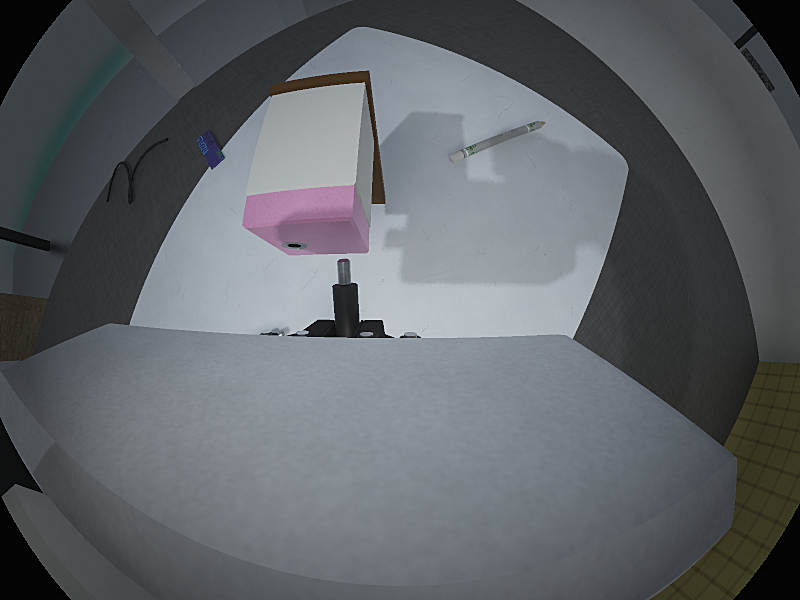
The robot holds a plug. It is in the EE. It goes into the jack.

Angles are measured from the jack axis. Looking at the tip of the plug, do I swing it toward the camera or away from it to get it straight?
Away
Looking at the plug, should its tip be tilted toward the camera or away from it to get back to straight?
away
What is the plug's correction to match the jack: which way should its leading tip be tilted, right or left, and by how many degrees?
Right, 7 degrees
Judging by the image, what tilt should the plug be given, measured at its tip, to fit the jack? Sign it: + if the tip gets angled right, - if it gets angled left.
7°
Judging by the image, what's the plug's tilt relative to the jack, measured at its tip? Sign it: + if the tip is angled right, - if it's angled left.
-7°
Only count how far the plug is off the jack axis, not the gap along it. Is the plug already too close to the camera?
Yes
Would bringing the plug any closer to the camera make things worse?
Yes
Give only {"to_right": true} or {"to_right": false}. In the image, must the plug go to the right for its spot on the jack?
{"to_right": false}
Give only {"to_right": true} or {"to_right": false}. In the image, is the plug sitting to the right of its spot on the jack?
{"to_right": true}
